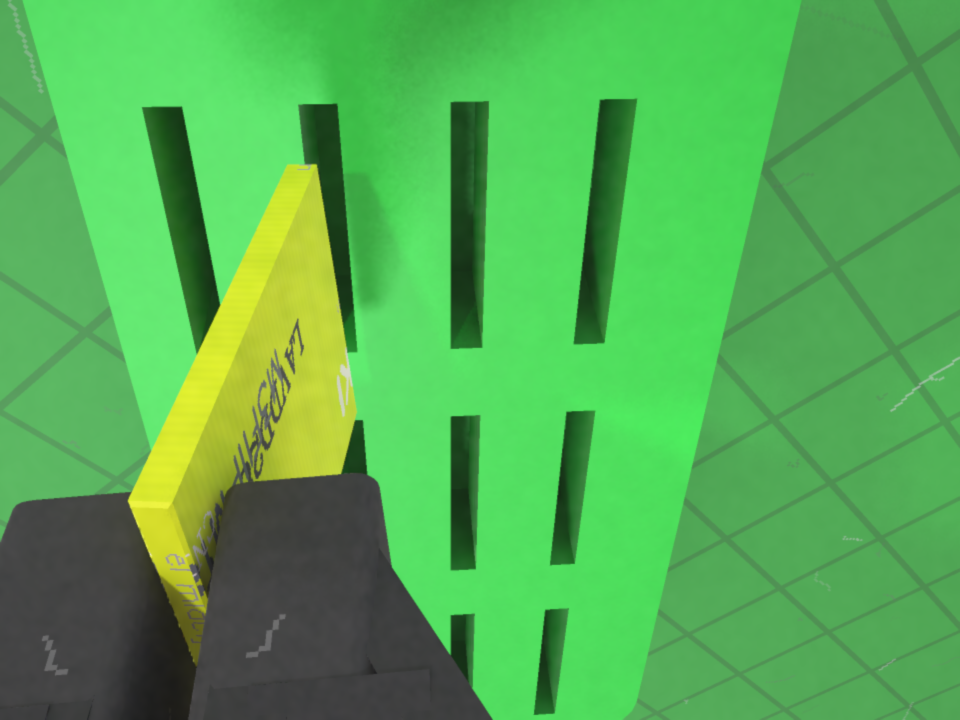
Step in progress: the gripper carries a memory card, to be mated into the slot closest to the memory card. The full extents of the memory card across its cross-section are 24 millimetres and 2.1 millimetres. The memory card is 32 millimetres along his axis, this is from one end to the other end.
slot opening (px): (330, 240)
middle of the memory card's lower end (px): (326, 299)
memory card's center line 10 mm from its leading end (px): (298, 382)
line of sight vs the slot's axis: 33 deg
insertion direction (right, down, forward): [-0.08, -0.64, 0.76]
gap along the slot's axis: 8 mm
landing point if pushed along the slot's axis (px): (330, 242)

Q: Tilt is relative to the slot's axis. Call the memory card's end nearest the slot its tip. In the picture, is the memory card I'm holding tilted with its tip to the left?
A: No

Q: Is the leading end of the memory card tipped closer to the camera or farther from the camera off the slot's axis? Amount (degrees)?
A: 2 deg closer

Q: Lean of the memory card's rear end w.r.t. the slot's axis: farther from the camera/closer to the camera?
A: farther

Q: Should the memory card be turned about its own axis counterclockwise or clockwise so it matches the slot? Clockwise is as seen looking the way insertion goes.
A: clockwise
